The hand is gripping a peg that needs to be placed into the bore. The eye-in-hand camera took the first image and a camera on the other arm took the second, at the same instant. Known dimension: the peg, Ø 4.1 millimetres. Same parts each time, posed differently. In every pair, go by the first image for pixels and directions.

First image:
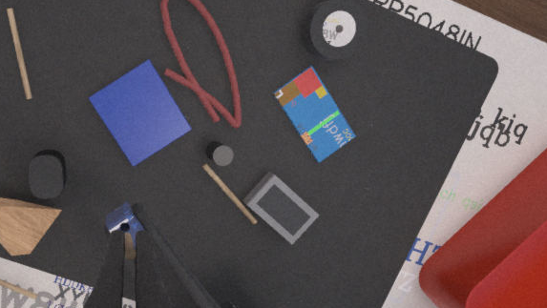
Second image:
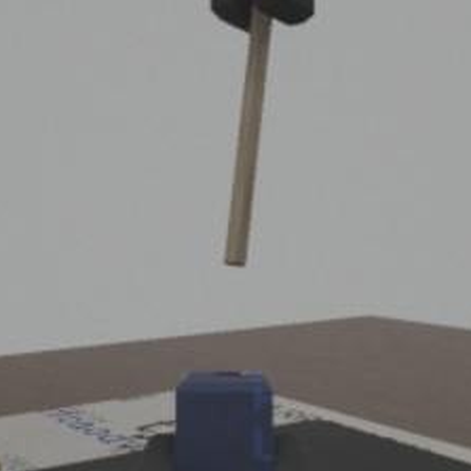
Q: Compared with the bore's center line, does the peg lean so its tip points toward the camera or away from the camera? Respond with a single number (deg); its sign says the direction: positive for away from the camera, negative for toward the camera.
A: 11.7
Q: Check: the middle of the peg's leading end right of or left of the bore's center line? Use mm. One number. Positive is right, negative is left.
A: 0.9
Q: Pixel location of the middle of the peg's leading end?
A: (127, 236)

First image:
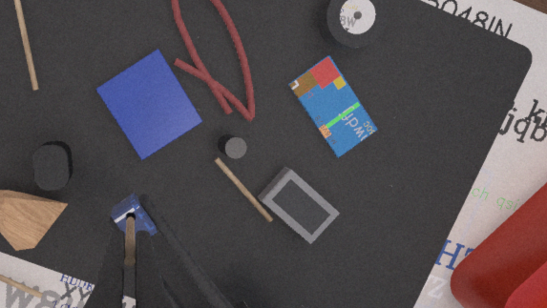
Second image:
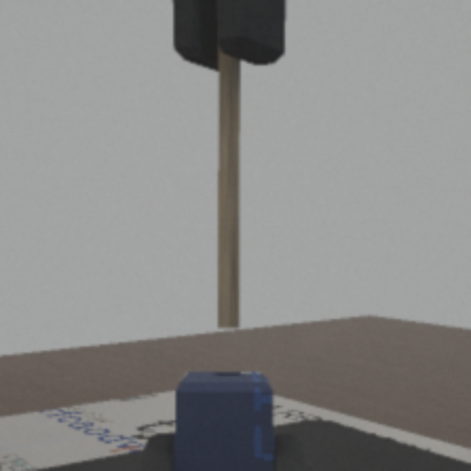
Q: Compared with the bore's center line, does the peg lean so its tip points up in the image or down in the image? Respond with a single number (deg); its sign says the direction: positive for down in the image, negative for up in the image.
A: 0.0
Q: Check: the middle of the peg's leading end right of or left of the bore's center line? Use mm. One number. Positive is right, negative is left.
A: 0.0
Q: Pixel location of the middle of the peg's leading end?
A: (130, 220)

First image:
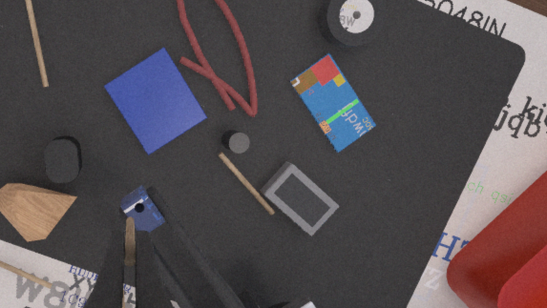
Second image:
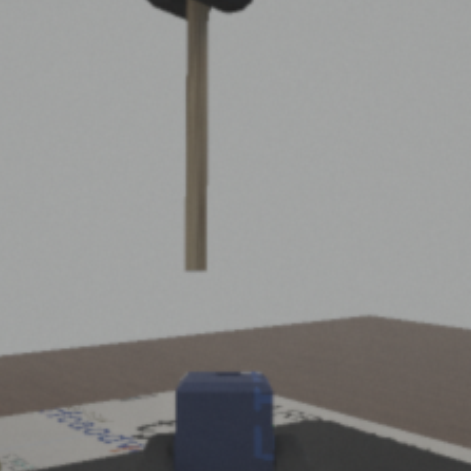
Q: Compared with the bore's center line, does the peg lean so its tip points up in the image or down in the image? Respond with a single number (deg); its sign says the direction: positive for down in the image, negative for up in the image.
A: 0.0
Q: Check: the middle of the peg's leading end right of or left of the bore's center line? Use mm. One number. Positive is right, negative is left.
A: -5.2
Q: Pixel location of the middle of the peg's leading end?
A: (130, 220)

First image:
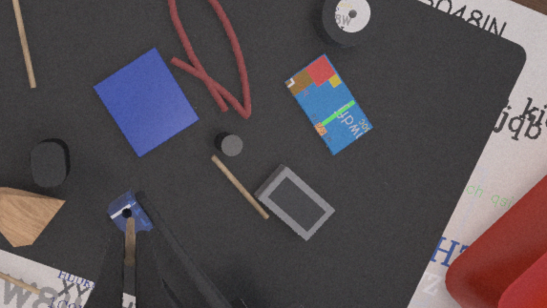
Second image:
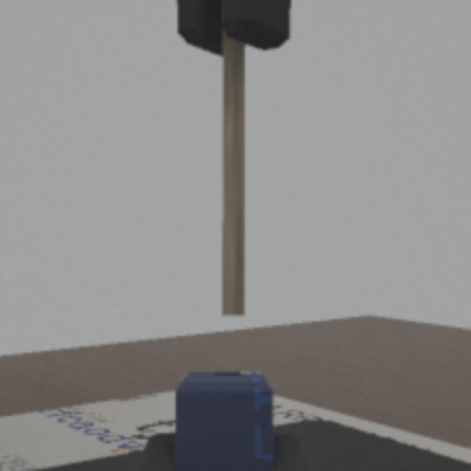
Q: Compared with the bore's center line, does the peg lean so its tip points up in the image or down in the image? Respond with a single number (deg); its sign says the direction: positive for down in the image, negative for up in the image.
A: 0.2
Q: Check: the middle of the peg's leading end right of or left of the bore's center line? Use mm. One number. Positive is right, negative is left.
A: 2.3
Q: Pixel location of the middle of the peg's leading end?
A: (130, 221)
